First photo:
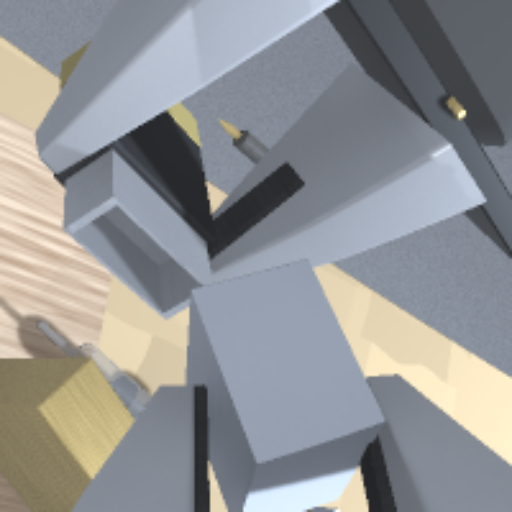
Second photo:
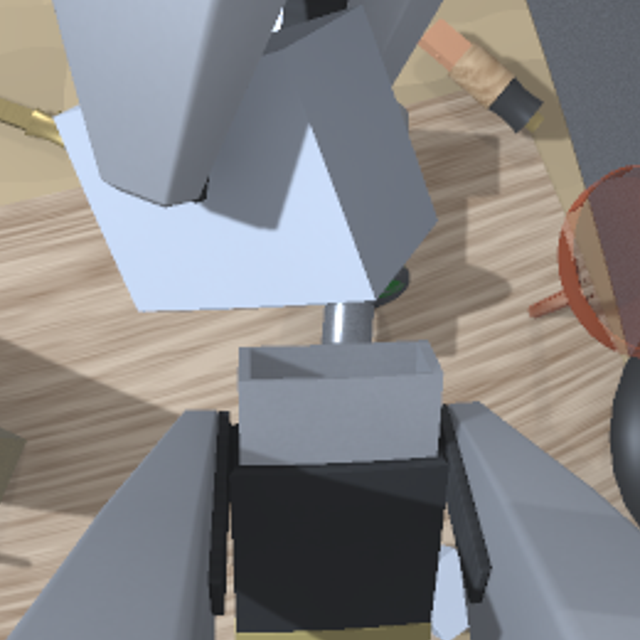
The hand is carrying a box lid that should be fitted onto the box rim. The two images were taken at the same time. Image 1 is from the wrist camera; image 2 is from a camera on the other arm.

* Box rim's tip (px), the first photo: [141, 262]
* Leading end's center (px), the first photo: [240, 330]
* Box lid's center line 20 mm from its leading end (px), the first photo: [292, 458]
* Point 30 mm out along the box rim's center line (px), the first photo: [152, 416]
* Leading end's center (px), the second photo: [283, 272]
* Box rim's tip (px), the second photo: [338, 360]
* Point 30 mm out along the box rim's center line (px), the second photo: [340, 126]
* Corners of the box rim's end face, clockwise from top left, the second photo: [238, 346], [427, 339], [443, 372], [237, 381]
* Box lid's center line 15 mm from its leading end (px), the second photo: [231, 143]
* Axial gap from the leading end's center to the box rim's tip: 16.3 mm
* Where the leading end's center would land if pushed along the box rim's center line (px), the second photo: [283, 405]
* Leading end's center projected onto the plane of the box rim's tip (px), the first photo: [225, 254]
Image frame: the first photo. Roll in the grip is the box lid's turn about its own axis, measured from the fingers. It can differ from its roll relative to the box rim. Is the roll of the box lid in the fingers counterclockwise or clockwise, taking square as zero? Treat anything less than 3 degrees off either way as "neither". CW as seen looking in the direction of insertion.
Clockwise
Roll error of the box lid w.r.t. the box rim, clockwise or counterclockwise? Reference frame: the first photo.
Clockwise
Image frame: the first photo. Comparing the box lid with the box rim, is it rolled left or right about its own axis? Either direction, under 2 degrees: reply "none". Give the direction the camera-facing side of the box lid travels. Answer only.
Right
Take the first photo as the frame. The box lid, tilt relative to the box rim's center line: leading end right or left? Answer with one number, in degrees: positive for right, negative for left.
-10.9
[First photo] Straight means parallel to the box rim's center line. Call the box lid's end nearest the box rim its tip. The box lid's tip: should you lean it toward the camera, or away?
away
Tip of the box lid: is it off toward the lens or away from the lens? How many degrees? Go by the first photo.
Toward the lens, 17.0°
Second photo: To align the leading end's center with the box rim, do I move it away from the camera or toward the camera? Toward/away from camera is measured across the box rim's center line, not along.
Away
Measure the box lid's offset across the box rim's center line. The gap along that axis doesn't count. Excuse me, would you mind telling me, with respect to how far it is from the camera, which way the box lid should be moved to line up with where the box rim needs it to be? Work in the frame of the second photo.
Farther from the camera
